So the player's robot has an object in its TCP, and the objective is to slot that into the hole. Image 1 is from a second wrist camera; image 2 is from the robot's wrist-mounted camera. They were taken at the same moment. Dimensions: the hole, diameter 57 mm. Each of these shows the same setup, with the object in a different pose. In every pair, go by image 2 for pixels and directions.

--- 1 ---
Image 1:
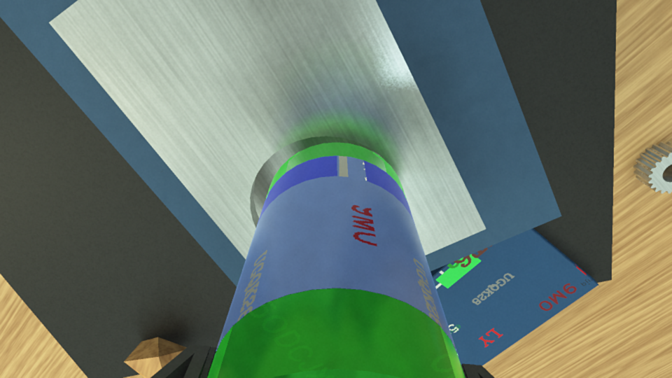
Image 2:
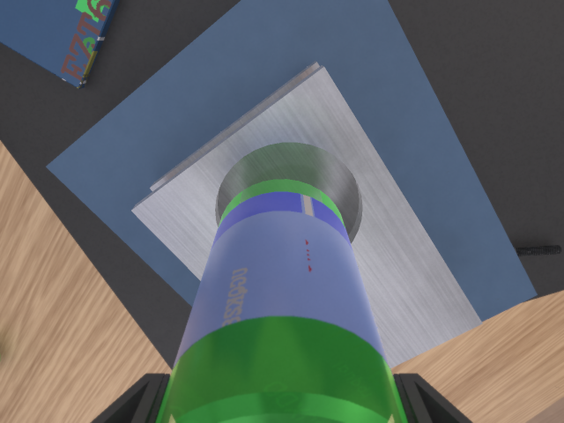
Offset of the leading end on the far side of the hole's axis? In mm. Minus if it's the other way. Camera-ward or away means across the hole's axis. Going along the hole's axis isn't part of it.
5.8
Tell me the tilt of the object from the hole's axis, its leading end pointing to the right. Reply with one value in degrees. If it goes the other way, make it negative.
1
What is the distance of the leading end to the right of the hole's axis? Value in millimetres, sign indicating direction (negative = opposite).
-3.3

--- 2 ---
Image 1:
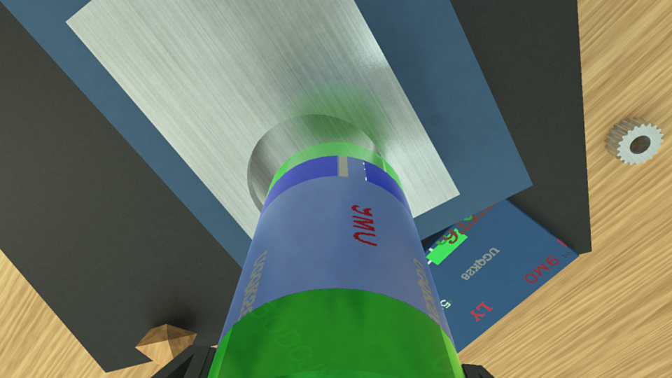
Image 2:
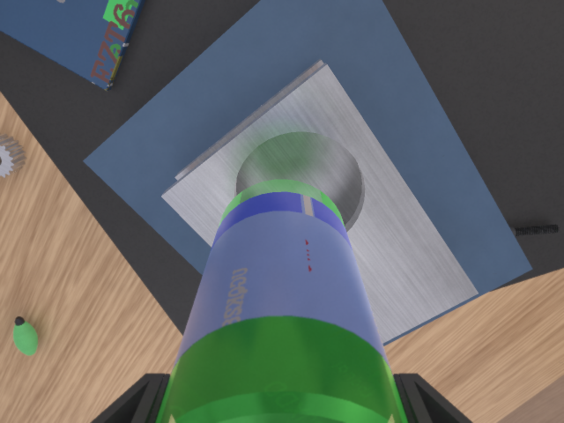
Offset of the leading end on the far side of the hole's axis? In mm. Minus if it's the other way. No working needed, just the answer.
4.3
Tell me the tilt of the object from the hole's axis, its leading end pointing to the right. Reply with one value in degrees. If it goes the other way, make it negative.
0
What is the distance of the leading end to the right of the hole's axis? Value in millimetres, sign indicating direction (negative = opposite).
-8.1
